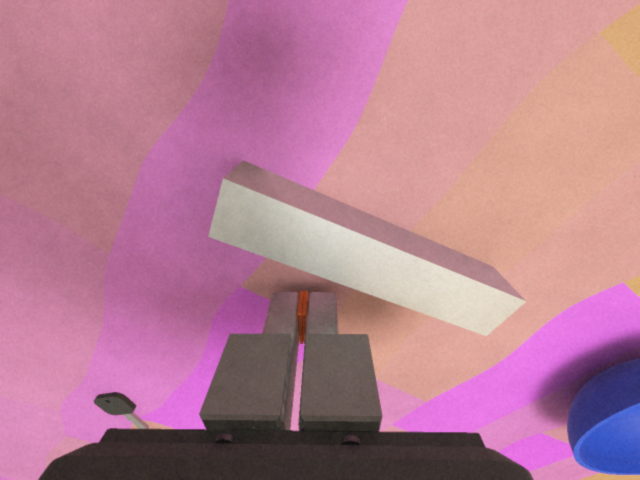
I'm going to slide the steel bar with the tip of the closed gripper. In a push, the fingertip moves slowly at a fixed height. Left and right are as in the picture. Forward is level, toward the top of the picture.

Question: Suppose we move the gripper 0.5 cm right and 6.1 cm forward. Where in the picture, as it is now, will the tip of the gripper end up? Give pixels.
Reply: (313, 192)

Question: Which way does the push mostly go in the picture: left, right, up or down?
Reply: up

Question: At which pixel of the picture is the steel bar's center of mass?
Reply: (373, 254)

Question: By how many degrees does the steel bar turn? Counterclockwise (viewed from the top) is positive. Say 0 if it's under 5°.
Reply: -33
